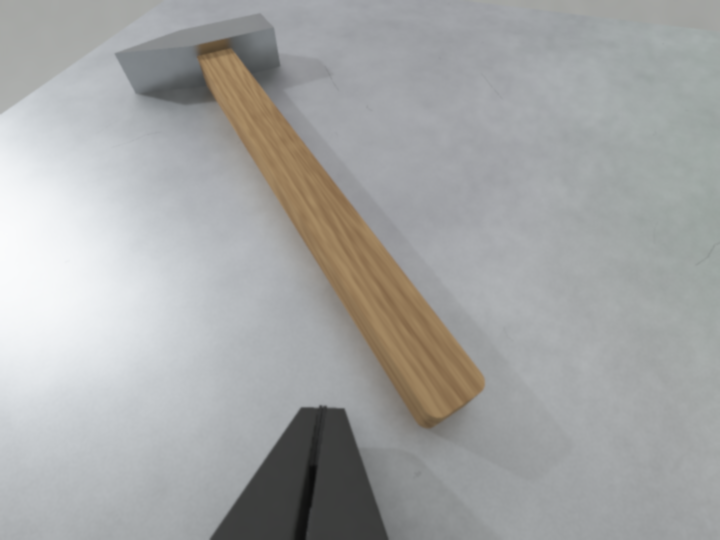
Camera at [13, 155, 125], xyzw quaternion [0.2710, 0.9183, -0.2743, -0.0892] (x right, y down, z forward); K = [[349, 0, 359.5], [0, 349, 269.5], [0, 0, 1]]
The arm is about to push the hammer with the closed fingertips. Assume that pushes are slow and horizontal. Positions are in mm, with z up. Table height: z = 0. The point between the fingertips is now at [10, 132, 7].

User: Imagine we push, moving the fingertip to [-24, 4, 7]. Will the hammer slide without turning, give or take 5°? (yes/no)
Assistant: yes

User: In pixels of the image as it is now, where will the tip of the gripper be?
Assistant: [255, 157]

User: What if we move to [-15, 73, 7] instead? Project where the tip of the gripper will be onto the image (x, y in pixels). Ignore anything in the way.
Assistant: [304, 258]
